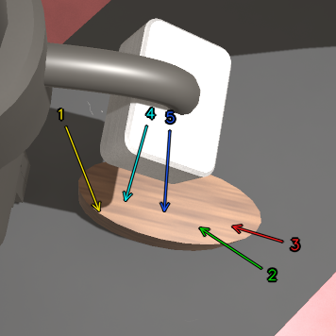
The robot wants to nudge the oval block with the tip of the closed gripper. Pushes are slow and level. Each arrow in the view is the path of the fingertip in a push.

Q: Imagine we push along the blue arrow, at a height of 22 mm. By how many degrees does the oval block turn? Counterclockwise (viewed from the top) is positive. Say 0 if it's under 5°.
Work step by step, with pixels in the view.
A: The push goes from [169, 130] to [164, 210].
In the view, it goes mostly down.
The center of mass is at [163, 206].
The push's line passes through the center of mass.
Pushing down, through the center of mass, slides it with almost no turn.
Answer: 0
